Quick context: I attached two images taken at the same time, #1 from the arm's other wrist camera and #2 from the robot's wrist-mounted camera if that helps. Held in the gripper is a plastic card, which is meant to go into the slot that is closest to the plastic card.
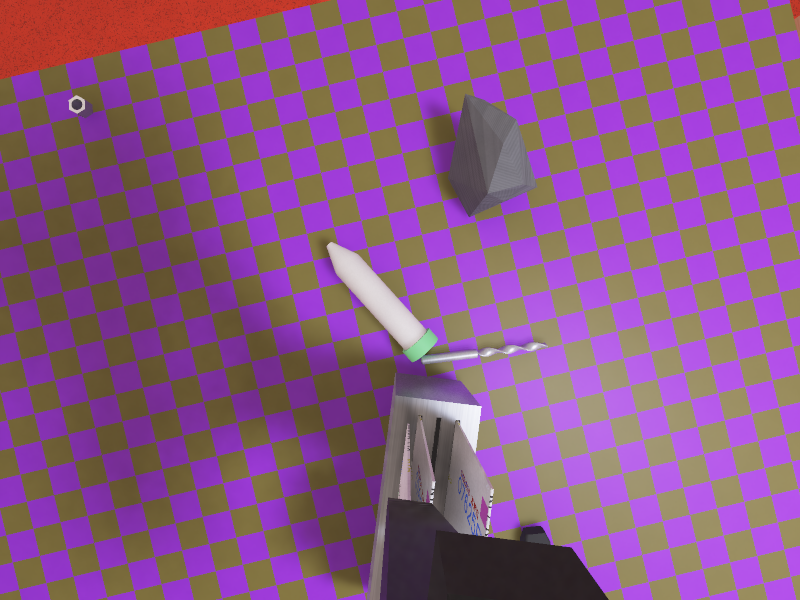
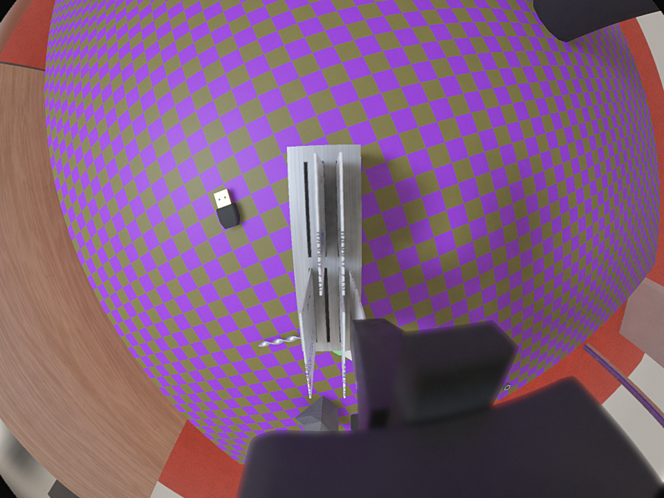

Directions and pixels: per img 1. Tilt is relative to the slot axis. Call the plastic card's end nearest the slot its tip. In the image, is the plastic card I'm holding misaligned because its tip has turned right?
Yes

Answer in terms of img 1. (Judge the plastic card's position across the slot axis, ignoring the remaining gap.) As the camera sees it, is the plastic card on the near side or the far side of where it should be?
the near side

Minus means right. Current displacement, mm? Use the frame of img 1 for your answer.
14.4 mm
